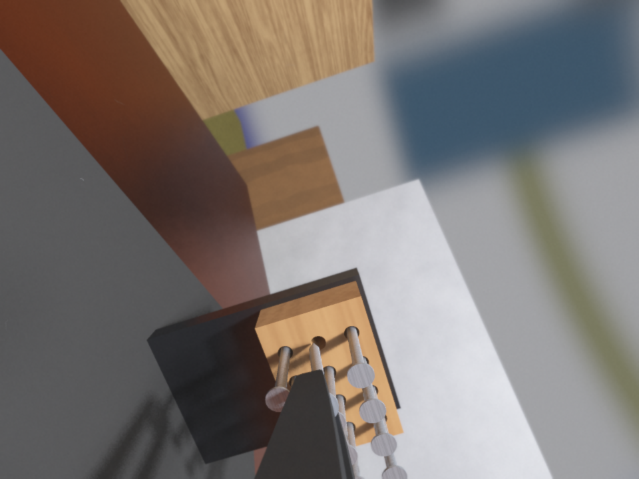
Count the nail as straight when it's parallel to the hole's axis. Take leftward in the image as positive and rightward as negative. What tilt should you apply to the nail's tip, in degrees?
-4°
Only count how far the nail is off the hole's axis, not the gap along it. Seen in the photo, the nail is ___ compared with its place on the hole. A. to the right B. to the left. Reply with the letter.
B
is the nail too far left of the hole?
yes
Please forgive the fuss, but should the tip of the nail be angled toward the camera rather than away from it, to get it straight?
Yes
